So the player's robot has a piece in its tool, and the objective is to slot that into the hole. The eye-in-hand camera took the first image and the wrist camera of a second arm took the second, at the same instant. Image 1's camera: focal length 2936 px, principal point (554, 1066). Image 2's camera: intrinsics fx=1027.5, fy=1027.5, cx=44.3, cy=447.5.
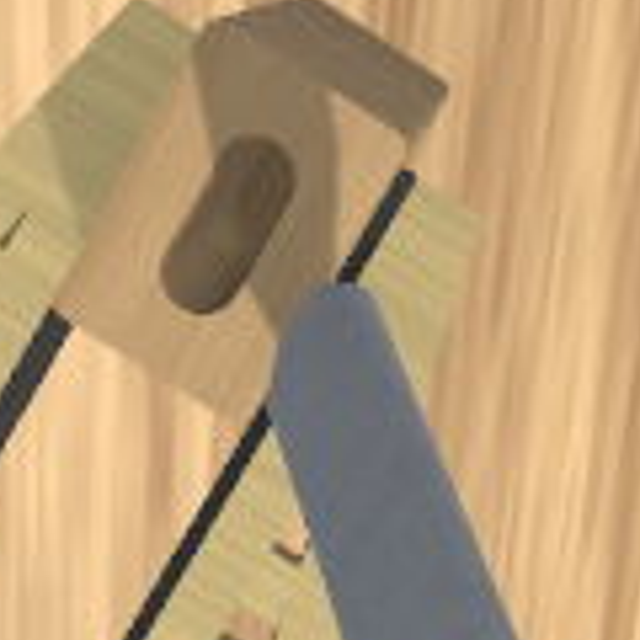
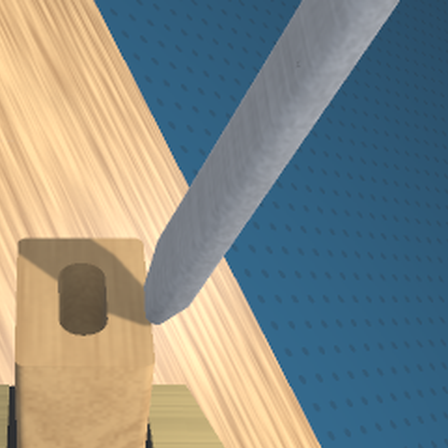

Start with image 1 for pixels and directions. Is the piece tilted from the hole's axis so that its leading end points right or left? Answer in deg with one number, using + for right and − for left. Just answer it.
-13

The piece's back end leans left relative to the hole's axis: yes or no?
no

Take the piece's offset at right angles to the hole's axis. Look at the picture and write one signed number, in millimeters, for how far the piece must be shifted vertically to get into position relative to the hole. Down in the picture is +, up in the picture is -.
-4.7 mm

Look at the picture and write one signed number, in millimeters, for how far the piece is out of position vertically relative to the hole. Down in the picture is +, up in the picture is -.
+4.7 mm

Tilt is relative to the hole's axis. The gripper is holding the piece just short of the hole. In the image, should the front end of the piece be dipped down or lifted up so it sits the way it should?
down

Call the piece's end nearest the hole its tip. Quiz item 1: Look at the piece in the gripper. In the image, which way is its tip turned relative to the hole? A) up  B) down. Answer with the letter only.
A

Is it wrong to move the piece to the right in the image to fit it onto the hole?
Yes

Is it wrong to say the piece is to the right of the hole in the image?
No
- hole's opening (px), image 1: (227, 225)
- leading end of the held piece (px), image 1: (309, 323)
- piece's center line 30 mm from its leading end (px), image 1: (412, 602)
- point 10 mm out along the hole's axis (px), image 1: (203, 246)
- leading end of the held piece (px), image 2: (153, 302)
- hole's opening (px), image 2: (82, 298)
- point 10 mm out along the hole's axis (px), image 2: (85, 201)
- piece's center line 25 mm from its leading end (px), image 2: (310, 58)
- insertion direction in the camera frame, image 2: [0.00, 0.66, 0.75]
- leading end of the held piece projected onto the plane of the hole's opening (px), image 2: (152, 311)
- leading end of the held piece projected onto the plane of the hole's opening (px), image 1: (311, 321)
